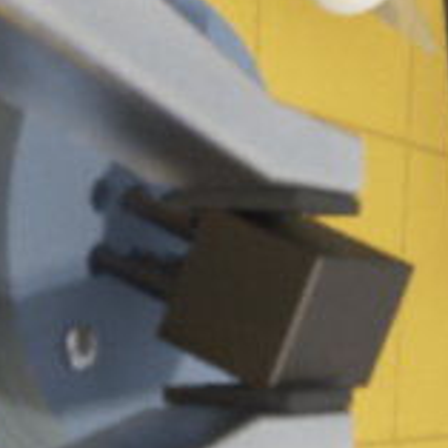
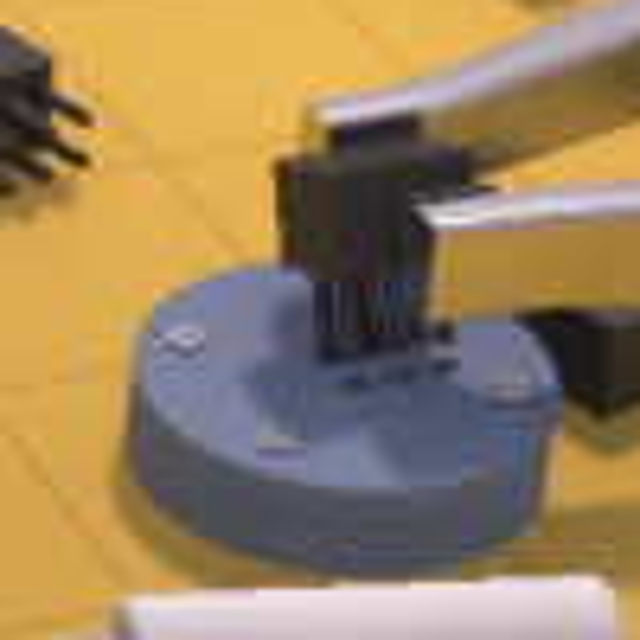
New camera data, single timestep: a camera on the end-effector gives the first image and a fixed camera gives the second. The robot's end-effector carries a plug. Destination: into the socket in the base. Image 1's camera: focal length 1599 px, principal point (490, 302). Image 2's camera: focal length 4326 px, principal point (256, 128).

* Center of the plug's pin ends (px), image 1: (154, 232)
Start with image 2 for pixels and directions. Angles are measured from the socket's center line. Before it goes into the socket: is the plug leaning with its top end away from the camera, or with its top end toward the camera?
away
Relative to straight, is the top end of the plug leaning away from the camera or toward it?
It leans 18 degrees away from the camera.
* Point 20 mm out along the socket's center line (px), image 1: (277, 235)
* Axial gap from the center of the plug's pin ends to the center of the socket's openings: 2.2 mm
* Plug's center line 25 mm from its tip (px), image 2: (374, 184)
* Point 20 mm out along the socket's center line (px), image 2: (399, 246)
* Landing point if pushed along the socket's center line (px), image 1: (139, 232)
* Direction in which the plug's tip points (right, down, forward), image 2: [0.08, 0.98, 0.17]
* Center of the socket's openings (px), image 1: (139, 232)
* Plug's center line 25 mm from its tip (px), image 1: (313, 311)
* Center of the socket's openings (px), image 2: (385, 359)
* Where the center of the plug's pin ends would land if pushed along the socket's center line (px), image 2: (385, 359)
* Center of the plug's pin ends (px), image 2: (386, 347)
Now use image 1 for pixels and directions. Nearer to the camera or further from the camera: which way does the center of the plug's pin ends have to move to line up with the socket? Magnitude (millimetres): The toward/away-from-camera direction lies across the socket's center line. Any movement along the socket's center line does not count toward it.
0.0 mm
